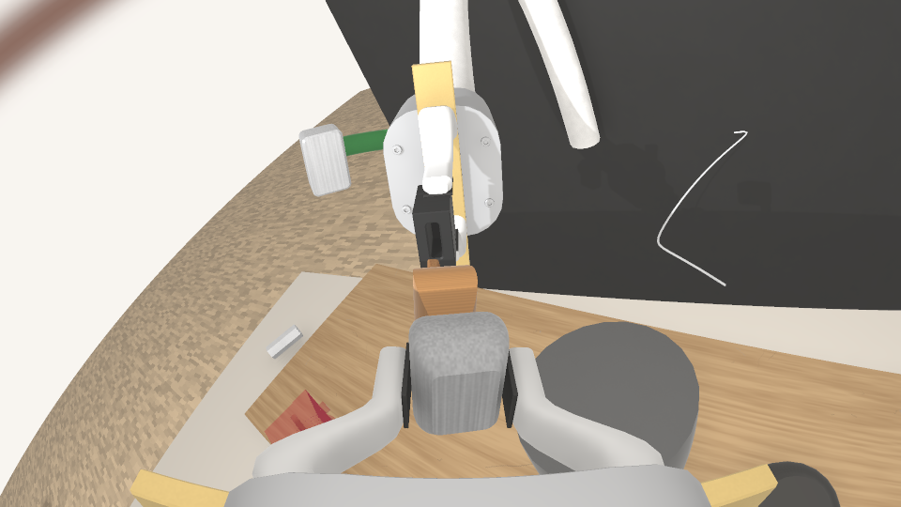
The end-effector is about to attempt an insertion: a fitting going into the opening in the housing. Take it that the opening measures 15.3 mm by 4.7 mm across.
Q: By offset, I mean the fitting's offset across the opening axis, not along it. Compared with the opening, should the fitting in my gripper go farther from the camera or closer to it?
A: It should go closer to the camera.

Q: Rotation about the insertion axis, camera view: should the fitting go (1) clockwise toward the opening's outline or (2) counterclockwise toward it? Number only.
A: 2

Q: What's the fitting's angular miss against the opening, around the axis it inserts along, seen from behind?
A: 6.9 degrees clockwise

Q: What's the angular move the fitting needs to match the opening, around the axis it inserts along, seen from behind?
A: 6.9 degrees counterclockwise

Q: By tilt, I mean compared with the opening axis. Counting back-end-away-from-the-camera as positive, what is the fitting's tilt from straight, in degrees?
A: -4.3 degrees

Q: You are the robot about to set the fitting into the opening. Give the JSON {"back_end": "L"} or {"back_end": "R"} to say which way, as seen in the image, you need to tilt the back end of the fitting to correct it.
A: {"back_end": "L"}
